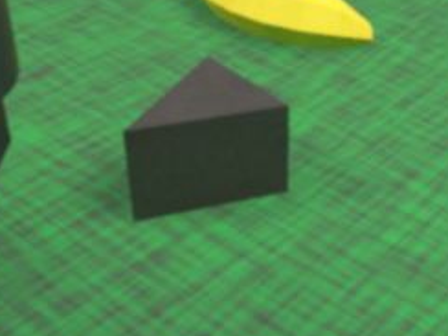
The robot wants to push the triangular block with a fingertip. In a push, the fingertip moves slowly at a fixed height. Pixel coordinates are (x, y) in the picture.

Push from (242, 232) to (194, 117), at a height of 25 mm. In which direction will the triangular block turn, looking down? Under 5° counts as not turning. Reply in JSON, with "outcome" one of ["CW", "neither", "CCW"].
{"outcome": "CW"}
